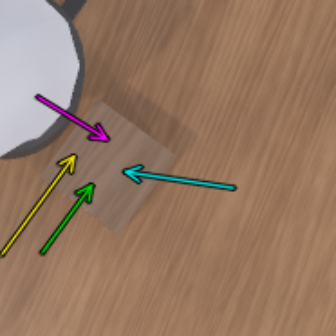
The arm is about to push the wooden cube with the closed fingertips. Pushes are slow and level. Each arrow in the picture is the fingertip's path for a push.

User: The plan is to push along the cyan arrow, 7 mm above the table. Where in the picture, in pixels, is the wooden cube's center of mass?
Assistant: [106, 167]

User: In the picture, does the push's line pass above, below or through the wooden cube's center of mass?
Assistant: Through it

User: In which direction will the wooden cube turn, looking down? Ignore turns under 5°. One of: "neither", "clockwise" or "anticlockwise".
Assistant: neither
